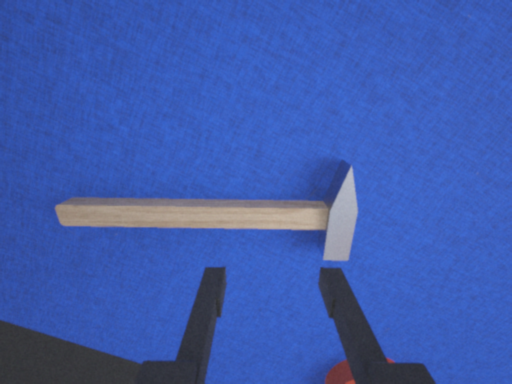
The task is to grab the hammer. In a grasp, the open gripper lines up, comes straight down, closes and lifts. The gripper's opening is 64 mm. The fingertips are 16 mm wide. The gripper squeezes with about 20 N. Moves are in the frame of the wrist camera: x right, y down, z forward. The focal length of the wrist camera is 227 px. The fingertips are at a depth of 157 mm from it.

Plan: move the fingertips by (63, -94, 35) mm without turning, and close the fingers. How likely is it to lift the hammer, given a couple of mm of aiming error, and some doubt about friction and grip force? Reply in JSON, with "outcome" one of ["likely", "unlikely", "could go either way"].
{"outcome": "unlikely"}

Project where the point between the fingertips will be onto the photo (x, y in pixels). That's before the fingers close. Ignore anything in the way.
(343, 148)

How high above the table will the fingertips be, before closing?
9 mm
